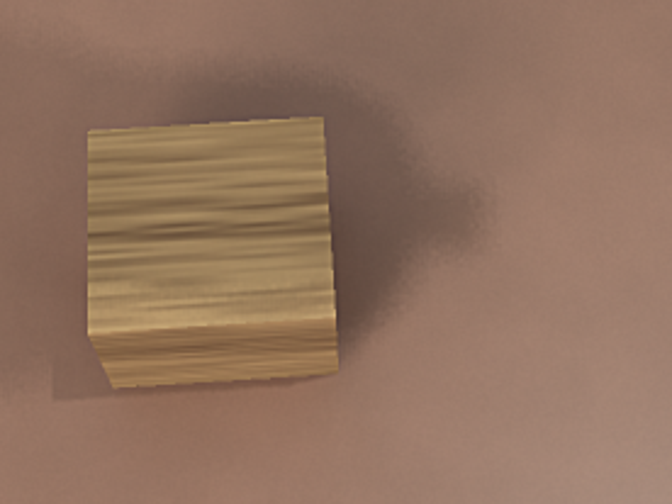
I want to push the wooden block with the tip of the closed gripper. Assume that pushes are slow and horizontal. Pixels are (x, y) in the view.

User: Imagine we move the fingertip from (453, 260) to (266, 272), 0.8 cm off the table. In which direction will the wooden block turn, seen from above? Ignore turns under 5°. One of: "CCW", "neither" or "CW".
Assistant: neither
